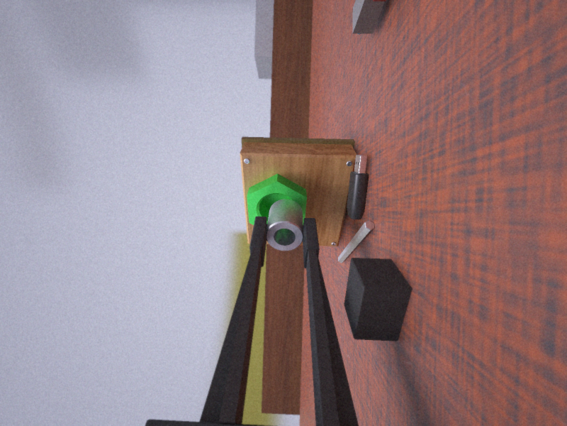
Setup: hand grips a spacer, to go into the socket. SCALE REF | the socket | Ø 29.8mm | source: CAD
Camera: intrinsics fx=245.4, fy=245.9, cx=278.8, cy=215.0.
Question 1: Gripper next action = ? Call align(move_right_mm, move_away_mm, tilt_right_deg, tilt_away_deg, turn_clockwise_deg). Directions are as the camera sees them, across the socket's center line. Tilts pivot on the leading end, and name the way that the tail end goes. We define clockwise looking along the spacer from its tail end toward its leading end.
align(-7.7, -1.2, 1, 2, 0)
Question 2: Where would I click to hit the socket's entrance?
[276, 210]
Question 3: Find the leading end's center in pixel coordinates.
[285, 213]
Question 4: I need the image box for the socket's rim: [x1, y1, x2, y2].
[258, 195, 294, 224]
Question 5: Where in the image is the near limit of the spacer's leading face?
[286, 199]
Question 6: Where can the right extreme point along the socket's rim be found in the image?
[294, 211]
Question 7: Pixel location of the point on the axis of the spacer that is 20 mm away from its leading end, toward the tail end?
[285, 228]
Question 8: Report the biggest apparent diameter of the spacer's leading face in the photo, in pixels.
33
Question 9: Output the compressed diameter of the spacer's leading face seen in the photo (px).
28
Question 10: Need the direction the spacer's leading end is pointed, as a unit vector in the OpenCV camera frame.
[0.05, -0.56, 0.83]
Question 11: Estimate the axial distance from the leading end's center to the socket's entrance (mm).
1.4
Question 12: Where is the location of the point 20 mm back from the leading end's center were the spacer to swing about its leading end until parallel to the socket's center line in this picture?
[285, 229]
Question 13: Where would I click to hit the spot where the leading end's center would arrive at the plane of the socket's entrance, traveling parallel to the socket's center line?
[285, 212]
